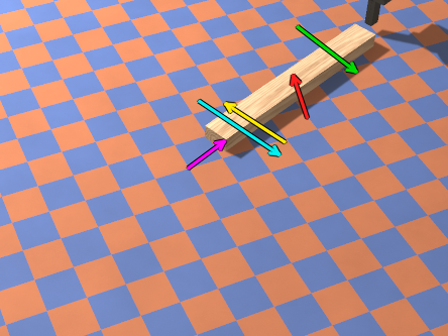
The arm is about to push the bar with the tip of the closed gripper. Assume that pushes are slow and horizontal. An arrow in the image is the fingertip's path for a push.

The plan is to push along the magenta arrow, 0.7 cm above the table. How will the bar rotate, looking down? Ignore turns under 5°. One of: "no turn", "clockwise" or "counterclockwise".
no turn
